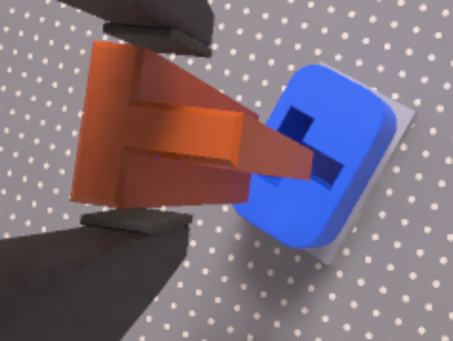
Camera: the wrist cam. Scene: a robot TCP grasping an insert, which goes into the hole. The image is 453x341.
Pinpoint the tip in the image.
(268, 160)

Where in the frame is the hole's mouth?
(303, 158)

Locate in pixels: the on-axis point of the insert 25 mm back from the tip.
(254, 157)

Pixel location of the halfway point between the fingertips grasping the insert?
(172, 132)

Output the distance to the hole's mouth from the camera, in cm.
29.3 cm

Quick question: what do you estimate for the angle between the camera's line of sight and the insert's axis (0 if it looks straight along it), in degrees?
10.1

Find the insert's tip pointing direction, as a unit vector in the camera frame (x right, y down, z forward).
[0.12, 0.07, 0.99]

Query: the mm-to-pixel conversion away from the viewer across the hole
2.4

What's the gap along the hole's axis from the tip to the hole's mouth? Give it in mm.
43.5 mm

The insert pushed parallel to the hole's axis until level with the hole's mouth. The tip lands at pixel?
(306, 170)

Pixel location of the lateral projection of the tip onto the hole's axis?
(264, 147)

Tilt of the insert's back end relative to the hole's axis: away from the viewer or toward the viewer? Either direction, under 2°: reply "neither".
toward

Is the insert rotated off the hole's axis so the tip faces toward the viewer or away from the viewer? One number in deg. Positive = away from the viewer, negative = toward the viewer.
11.3

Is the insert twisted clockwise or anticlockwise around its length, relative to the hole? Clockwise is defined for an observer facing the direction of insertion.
anticlockwise

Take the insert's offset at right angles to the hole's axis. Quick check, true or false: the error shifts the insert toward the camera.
True

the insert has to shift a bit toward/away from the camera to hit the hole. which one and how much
away, 2.7 mm
